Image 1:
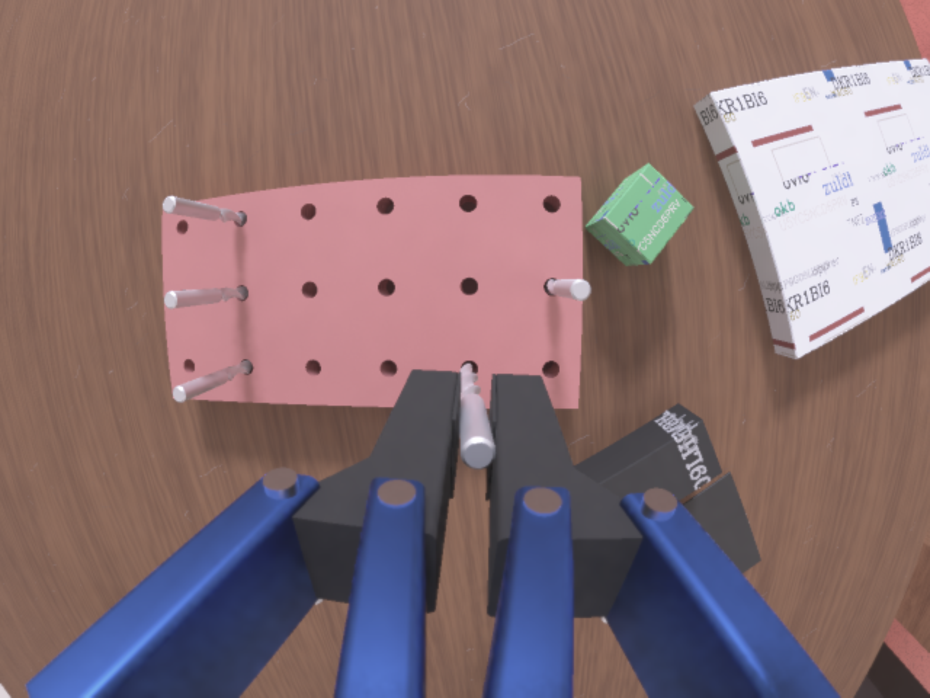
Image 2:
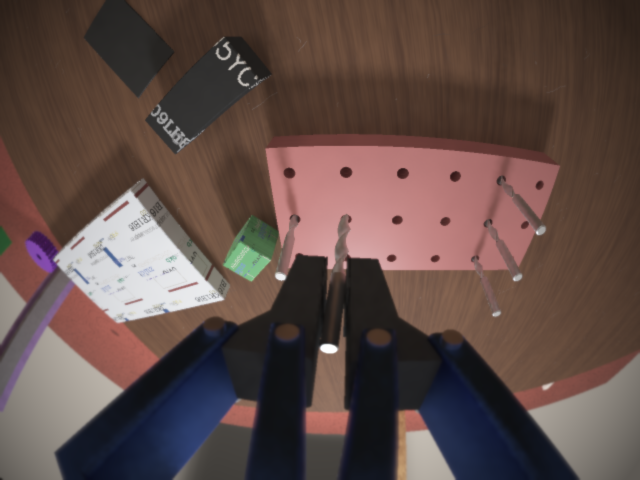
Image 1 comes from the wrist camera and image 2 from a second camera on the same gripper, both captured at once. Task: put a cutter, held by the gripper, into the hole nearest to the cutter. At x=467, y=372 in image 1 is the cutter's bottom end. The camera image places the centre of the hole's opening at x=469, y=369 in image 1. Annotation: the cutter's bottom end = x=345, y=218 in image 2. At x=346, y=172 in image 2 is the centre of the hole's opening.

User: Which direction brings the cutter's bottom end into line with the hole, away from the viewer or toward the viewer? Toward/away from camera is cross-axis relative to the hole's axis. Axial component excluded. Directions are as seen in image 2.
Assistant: Toward
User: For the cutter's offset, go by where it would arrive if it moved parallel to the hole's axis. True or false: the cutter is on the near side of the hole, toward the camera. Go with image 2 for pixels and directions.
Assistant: False
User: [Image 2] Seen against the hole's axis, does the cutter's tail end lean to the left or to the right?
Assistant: Left
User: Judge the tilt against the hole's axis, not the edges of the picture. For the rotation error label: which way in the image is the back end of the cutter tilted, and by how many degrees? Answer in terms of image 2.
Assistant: Left, 3.3°
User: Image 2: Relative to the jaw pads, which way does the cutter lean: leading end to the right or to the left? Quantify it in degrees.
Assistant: Right, 3.3 deg
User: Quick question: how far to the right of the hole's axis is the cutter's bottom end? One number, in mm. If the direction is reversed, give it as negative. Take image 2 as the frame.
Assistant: -0.3
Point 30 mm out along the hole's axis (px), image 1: x=466, y=389
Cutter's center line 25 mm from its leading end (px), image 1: x=470, y=394
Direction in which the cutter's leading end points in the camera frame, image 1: [0.04, -0.17, 0.98]
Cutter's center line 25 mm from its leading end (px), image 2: x=340, y=258
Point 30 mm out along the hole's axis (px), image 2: x=346, y=202
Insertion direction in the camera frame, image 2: [0.10, -0.65, 0.75]
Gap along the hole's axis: 33.5 mm
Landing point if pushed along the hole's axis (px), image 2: x=345, y=182
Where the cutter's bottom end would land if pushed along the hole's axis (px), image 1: x=470, y=353
